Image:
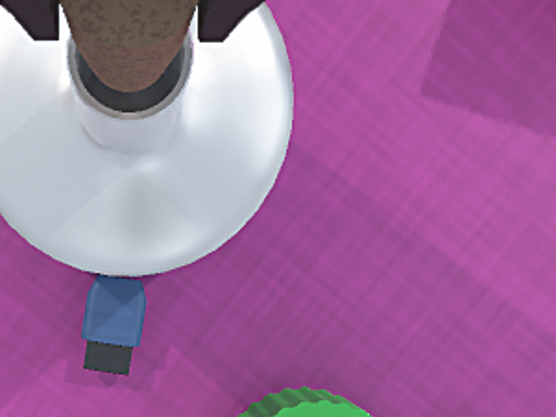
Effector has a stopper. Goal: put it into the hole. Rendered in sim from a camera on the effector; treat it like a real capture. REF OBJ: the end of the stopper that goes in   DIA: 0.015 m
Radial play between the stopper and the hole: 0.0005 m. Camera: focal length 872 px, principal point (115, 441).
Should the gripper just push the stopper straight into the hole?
Yes. It's lined up and straight, so slide it straight in.
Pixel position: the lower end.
(128, 48)
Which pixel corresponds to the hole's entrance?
(129, 54)
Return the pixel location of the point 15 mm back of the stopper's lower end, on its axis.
(128, 19)
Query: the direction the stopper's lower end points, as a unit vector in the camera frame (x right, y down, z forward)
[0.01, -0.20, 0.98]
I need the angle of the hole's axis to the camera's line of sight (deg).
12.1
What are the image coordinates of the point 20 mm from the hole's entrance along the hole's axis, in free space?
(131, 17)
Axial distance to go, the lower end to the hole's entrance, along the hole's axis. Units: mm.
Unclear from nearly end-on: probably 0 to 13 mm. A look from the side would settle it.
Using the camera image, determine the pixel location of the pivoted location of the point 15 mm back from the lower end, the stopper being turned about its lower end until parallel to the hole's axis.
(129, 20)
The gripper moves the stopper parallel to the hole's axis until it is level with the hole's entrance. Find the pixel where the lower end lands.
(128, 53)
